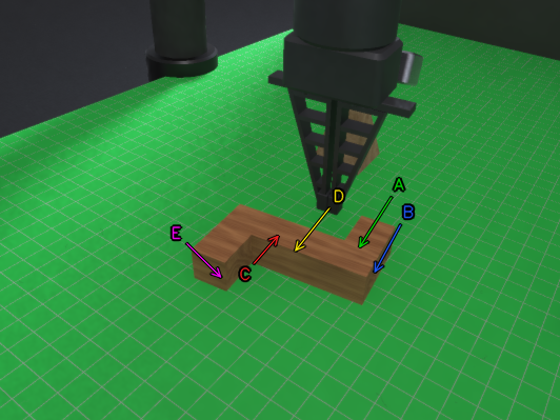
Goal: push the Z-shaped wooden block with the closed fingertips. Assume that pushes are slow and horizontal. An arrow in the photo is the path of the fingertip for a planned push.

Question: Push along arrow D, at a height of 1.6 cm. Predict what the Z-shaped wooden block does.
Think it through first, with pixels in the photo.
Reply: The push goes from (329, 208) to (295, 250).
In the photo, it goes mostly down.
The center of mass is at (297, 251).
The push's line passes through the center of mass.
Pushing down, through the center of mass, slides it with almost no turn.
Answer: It slides along with almost no turn.
